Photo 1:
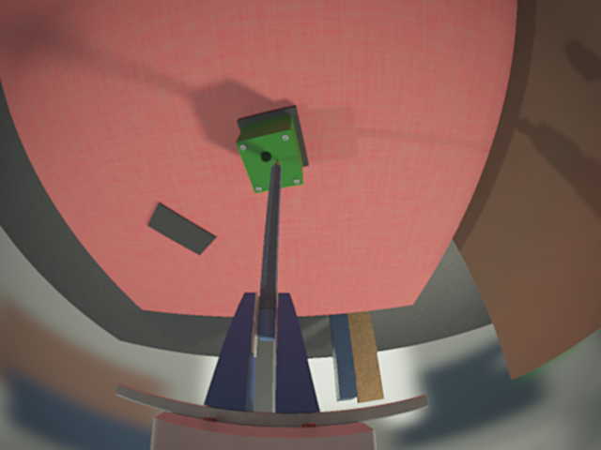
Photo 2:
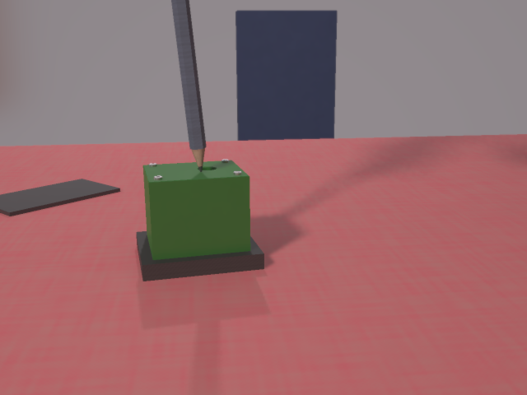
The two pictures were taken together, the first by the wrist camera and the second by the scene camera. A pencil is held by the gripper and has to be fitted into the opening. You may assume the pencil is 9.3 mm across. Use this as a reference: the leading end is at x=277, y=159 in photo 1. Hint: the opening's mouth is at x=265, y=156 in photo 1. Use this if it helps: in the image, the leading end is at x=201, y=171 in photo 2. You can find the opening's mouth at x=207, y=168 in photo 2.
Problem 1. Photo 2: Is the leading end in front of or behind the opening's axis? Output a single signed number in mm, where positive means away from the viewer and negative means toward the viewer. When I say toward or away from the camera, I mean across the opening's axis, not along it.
-9.6

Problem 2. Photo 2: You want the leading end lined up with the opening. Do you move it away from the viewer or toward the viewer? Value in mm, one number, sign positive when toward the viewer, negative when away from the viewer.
-9.6

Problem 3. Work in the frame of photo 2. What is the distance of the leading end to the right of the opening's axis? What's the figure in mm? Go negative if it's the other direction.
-3.5

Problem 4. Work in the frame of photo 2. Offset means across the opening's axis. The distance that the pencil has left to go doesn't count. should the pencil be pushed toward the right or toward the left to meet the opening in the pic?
toward the right

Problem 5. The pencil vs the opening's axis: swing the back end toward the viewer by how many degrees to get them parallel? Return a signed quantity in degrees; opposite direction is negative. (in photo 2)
0

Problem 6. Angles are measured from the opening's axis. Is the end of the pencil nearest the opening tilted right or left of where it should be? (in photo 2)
right

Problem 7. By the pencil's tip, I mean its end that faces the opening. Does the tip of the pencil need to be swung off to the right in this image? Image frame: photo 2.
No.

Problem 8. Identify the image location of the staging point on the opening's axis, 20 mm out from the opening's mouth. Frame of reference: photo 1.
x=263, y=168

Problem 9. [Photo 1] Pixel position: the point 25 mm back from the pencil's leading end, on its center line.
x=275, y=177

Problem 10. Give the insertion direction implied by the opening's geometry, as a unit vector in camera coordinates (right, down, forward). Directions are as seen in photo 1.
[-0.03, -0.69, 0.73]

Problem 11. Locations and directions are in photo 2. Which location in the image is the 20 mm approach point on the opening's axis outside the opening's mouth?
x=206, y=134

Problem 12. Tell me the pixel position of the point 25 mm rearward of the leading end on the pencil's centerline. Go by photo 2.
x=195, y=127

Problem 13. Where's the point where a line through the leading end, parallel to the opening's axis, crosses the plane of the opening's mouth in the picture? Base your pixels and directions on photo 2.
x=201, y=172

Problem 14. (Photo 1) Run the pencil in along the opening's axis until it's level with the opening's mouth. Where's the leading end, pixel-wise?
x=277, y=159

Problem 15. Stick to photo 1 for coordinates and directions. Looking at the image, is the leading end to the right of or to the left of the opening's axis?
right

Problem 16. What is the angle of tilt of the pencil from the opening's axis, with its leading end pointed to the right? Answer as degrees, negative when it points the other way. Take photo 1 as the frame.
-1
